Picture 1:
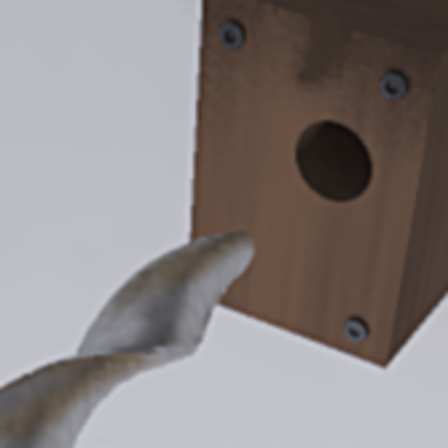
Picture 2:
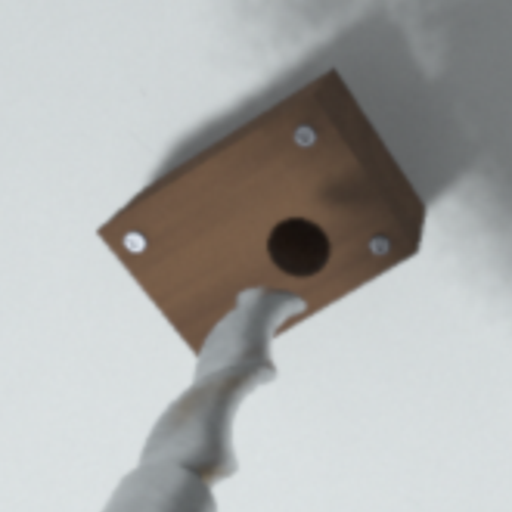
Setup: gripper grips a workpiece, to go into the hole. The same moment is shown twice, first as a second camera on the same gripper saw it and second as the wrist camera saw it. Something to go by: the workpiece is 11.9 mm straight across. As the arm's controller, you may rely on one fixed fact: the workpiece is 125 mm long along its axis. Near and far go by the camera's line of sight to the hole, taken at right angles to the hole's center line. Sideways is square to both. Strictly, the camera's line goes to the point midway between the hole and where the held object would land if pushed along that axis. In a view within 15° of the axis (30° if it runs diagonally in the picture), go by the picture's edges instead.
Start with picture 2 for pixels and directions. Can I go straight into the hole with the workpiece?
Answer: Yes. It's lined up and straight, so slide it straight in.
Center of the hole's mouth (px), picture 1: [333, 161]
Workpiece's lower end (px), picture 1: [224, 259]
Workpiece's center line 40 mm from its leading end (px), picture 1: [39, 425]
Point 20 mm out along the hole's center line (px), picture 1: [266, 221]
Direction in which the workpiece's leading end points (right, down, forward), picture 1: [0.47, -0.57, 0.67]
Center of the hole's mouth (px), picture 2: [298, 247]
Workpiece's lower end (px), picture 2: [271, 302]
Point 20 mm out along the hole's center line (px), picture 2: [281, 280]
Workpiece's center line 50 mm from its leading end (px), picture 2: [204, 432]
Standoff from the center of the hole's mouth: 31.3 mm
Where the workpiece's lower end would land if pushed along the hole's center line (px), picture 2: [299, 247]
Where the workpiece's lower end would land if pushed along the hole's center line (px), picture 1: [333, 161]
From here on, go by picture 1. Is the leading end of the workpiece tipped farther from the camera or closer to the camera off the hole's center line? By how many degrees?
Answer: 0°
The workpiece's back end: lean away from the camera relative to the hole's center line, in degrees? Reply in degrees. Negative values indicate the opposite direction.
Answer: 0
